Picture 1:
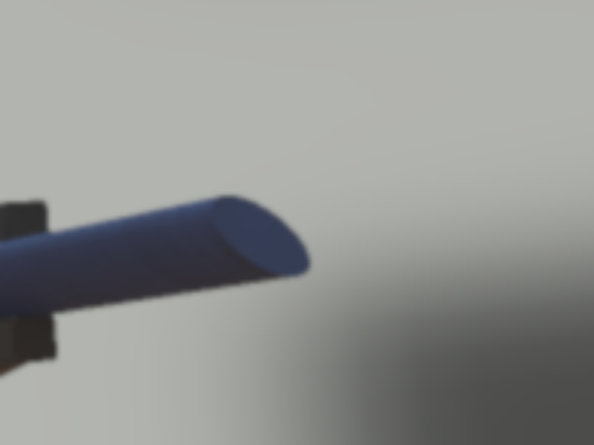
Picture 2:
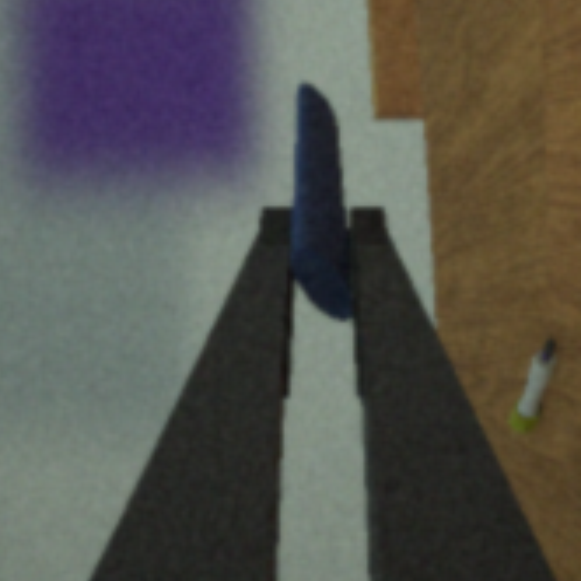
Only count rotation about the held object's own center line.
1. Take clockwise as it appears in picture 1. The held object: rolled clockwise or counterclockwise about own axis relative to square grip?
Clockwise

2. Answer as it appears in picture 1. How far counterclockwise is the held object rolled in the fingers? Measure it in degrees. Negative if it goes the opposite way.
-30

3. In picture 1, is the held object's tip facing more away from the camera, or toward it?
Toward

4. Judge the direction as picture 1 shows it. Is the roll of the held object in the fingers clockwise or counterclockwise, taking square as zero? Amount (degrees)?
30° clockwise

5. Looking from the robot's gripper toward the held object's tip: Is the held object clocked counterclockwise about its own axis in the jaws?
Yes
